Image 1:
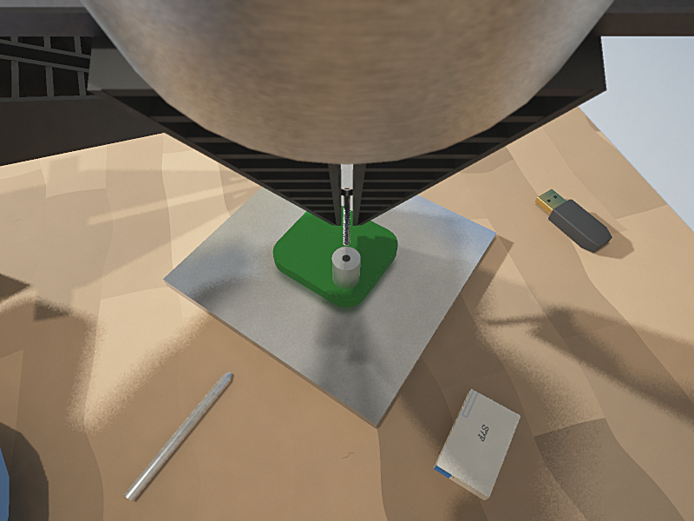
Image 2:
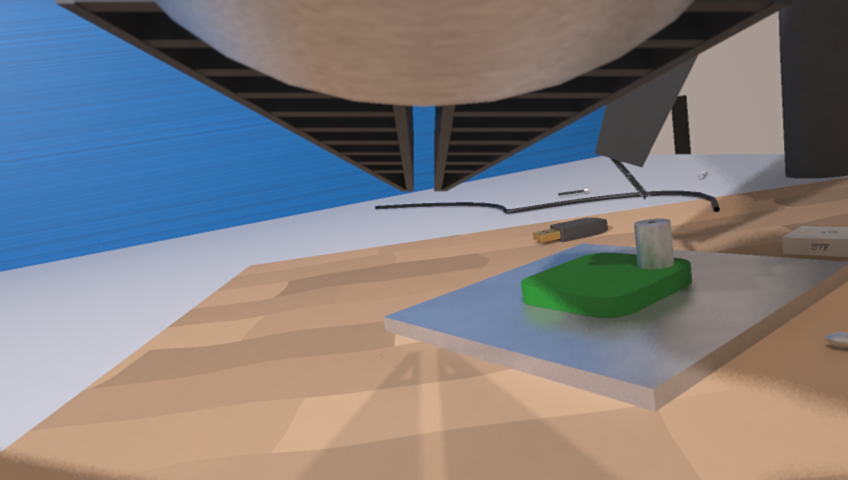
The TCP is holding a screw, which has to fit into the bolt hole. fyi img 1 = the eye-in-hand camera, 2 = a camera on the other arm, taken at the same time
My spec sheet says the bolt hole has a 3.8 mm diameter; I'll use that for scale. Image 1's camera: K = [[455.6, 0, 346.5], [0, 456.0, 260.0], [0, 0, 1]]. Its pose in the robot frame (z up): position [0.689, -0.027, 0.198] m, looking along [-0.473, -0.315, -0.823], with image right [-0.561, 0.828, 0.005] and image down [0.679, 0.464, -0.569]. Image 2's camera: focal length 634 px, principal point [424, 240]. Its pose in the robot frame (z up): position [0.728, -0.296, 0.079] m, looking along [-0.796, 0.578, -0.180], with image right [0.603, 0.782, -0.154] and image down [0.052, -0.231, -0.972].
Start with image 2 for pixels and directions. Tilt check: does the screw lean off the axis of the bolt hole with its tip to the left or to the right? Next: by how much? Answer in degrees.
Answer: 33.2 deg right
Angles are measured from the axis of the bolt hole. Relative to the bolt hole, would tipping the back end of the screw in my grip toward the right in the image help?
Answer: Yes
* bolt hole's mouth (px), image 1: [346, 258]
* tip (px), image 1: [346, 244]
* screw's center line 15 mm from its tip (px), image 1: [346, 210]
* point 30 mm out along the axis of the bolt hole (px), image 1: [346, 214]
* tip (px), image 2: [647, 197]
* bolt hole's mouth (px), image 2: [651, 222]
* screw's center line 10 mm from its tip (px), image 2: [629, 176]
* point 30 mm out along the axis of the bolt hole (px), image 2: [644, 141]
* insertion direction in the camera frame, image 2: [0.15, 0.97, 0.18]
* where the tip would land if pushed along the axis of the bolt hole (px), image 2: [649, 222]
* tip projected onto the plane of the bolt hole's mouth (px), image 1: [346, 256]
